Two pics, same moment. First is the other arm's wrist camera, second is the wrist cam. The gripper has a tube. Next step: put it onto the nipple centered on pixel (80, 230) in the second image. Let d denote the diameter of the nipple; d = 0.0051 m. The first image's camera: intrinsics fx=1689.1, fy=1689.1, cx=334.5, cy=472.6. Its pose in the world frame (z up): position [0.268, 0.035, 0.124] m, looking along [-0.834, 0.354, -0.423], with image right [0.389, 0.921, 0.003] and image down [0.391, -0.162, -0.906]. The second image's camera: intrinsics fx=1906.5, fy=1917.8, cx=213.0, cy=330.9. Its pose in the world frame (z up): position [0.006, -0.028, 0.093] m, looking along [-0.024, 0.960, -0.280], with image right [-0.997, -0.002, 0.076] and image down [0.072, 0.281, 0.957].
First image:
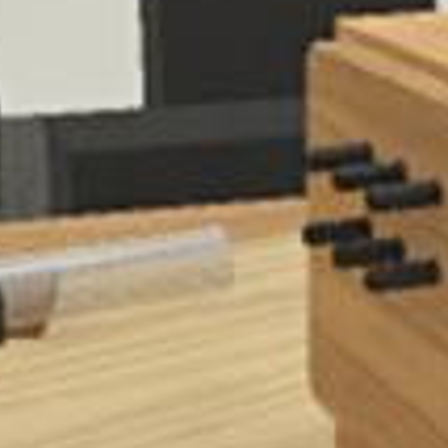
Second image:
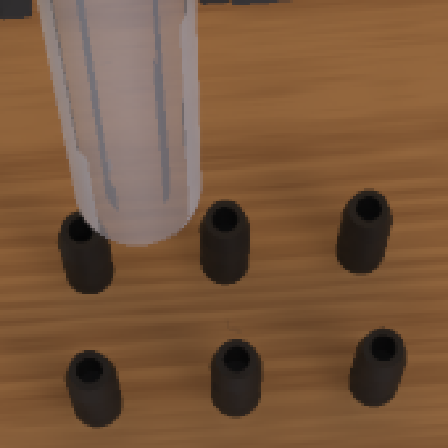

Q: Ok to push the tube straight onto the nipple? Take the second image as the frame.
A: Not yet. Shift the tube 5.8 mm to the left and 5.6 mm further from the camera. Then guide it straight on.
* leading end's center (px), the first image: [224, 259]
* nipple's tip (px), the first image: [367, 281]
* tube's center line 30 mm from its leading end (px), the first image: [51, 286]
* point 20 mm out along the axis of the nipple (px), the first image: [259, 295]
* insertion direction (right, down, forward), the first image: [0.92, -0.17, 0.36]
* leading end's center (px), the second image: [138, 186]
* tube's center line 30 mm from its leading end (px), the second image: [119, 23]
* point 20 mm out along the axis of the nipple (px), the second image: [64, 154]
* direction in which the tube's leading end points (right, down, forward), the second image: [0.01, 0.31, 0.95]
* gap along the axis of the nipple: 23.9 mm
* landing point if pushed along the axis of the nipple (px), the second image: [148, 274]
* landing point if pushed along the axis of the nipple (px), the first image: [353, 243]
